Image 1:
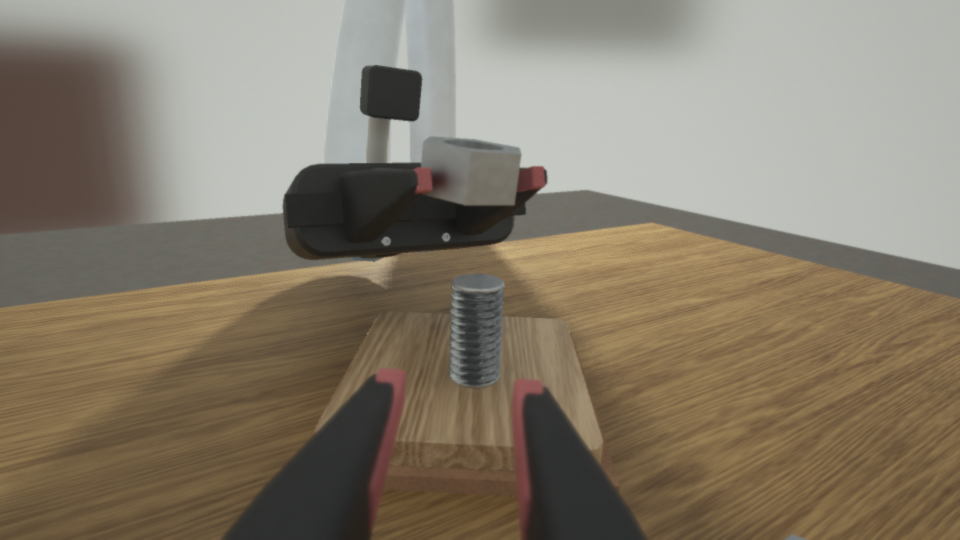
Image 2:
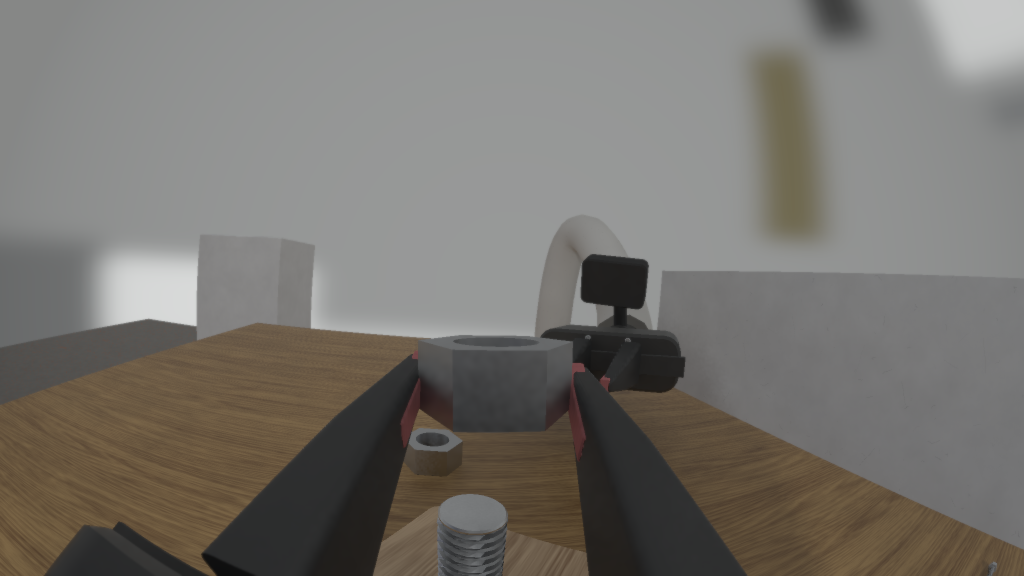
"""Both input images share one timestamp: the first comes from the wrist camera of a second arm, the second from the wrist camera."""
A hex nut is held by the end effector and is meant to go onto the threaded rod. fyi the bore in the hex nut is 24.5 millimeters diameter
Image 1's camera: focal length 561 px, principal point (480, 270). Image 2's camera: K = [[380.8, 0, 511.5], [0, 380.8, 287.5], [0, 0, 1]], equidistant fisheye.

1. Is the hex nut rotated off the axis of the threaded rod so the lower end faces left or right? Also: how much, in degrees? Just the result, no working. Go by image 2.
3 deg right

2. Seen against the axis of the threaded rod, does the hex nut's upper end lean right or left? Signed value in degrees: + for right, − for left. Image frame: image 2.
-3

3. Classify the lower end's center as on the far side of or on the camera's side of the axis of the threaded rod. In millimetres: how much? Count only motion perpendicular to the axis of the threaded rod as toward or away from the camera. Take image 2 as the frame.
2 mm to the camera's side

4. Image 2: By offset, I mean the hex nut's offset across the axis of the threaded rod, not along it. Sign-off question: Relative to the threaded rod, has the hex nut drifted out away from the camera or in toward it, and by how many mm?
In toward the camera, 2 mm

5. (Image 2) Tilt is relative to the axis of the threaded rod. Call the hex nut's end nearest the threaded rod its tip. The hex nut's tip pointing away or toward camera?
toward

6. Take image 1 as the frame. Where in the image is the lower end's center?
(467, 194)

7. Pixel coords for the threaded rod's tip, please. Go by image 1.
(477, 281)

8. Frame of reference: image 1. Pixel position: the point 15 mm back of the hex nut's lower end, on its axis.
(472, 158)

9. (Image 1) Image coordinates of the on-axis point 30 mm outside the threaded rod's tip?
(480, 213)

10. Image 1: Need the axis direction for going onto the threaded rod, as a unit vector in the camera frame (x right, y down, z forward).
[-0.04, 0.96, 0.29]

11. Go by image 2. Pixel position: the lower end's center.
(495, 411)

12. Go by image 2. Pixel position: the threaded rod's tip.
(473, 511)

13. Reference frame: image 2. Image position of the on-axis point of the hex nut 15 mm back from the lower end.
(496, 360)

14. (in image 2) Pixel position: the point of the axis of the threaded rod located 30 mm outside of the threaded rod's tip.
(477, 431)

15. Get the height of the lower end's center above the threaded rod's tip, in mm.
38

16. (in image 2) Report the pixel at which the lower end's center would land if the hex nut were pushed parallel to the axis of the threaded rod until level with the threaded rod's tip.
(487, 516)

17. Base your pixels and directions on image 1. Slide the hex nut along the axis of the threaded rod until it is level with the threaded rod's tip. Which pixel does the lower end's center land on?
(465, 280)
